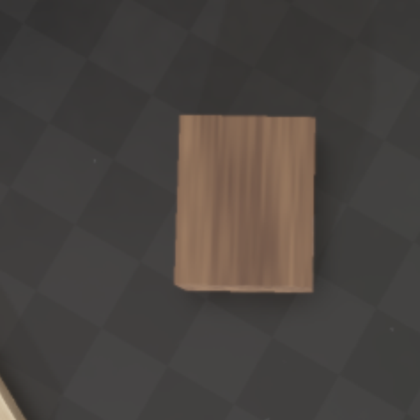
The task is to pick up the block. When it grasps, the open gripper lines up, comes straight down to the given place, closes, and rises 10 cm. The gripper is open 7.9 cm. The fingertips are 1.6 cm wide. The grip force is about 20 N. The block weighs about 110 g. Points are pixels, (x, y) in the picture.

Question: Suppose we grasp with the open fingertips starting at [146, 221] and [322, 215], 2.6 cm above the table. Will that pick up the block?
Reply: Yes
